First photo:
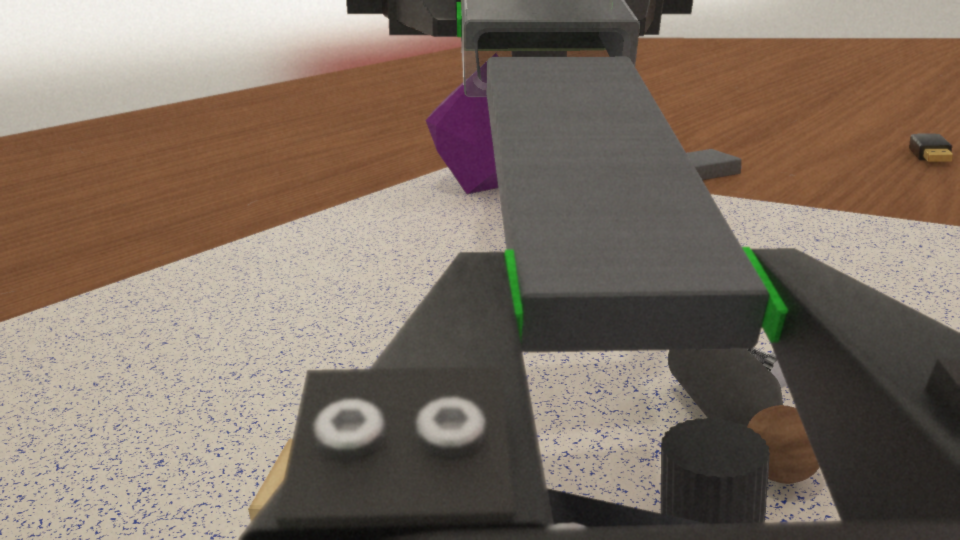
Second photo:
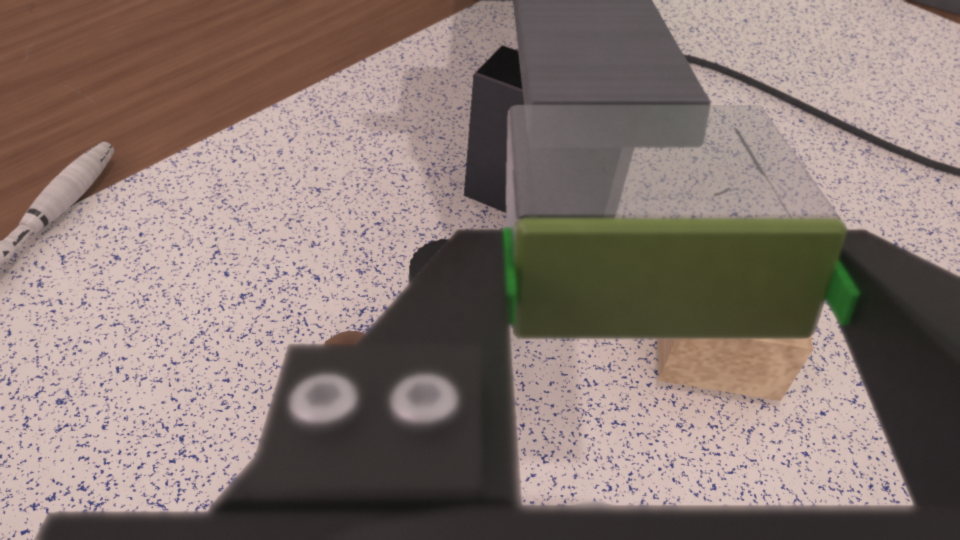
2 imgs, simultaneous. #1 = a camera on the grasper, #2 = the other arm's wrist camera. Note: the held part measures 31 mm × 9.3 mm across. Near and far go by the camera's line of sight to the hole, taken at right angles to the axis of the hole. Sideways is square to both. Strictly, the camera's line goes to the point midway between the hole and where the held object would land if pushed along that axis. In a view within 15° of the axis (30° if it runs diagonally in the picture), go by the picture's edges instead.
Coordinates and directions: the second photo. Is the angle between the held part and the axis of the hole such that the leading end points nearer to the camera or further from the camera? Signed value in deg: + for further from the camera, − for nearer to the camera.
0.2
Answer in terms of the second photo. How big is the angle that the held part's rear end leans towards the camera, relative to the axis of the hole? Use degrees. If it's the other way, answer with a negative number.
0.2
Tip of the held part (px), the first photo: (557,77)
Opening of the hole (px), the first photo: (550,59)
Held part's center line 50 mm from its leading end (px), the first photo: (594,182)
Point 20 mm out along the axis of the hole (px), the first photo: (561,91)
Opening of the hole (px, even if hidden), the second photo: (630,156)
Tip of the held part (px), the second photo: (618,124)
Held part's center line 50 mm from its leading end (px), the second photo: (587,28)
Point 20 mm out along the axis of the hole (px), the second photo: (613,106)
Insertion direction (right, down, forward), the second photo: [0.00, 0.58, -0.82]
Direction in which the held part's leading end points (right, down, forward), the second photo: [0.00, 0.58, -0.82]
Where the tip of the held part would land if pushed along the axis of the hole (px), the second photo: (628,155)
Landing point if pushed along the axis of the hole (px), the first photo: (551,59)
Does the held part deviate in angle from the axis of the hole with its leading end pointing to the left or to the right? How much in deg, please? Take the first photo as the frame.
Left, 0.1°
